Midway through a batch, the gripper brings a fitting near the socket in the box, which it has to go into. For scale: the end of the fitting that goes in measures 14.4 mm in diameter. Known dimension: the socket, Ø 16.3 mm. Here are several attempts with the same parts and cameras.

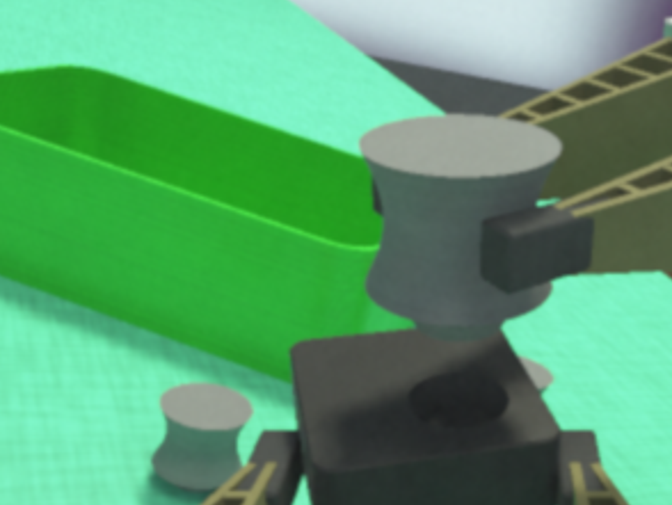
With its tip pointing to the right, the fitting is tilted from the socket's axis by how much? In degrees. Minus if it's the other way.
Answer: 0

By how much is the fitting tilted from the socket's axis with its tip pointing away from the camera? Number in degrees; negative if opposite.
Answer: 0

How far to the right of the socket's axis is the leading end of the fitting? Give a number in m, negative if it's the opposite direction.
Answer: 0.0000

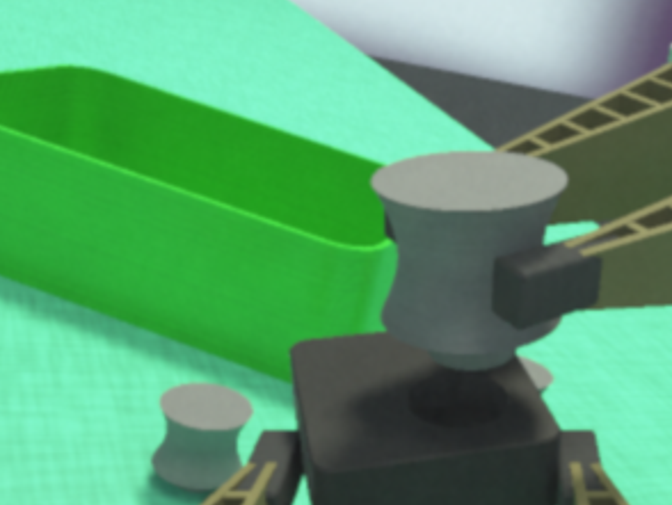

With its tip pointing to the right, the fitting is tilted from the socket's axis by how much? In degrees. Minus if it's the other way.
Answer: 2

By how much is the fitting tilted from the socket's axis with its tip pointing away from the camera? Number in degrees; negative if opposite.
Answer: -2

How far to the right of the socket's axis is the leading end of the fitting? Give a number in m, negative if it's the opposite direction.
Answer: 0.0021

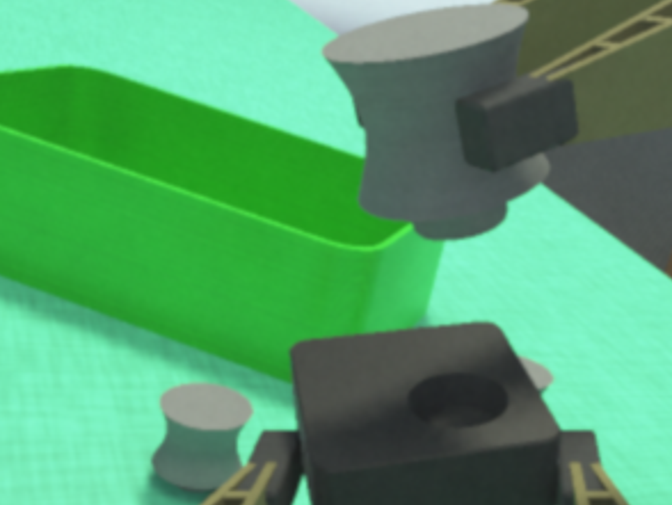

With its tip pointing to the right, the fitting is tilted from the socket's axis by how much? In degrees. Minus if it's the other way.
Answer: 11

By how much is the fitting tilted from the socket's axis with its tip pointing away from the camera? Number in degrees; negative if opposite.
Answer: 1

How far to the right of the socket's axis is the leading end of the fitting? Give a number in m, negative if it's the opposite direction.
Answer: 0.0002
